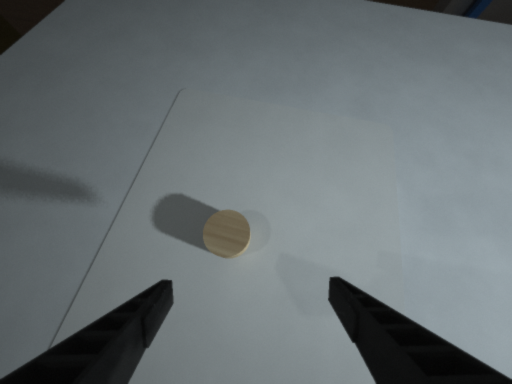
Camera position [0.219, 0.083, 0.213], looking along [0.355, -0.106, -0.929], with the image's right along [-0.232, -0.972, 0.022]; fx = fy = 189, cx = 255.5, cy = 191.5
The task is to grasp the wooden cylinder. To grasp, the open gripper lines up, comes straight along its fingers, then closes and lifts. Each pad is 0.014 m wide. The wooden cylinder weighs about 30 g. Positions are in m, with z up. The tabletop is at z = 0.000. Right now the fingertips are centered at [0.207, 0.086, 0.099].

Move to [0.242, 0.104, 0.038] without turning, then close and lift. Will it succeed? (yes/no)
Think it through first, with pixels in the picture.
Open fingertips: [175, 246] and [269, 244]
Their height above the table: 0.038 m
Way in: clear.
Between the pads: nothing. They close 0.004 m short of it.
Answer: no
